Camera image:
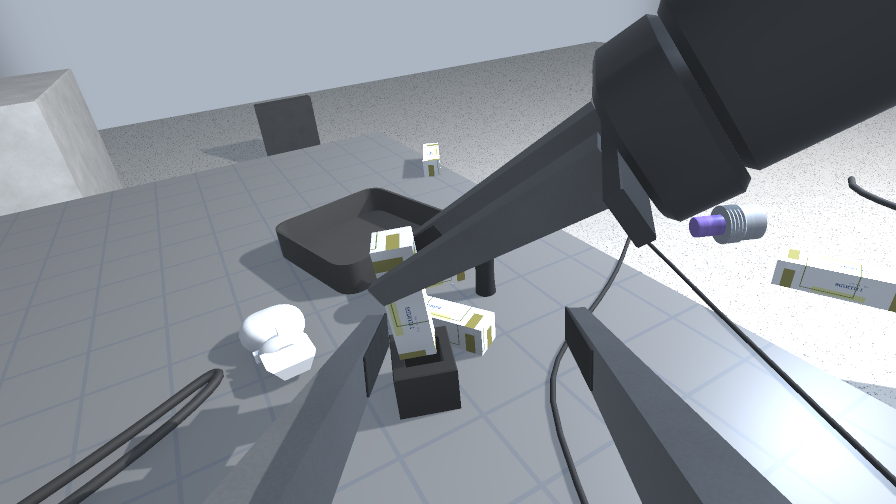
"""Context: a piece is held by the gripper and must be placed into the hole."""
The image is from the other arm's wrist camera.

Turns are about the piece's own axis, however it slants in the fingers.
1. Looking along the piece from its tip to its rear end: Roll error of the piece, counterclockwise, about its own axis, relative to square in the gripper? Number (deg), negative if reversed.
-19
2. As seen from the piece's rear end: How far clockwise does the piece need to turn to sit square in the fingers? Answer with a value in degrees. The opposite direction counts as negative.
19
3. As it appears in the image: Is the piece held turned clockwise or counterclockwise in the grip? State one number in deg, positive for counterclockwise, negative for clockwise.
19
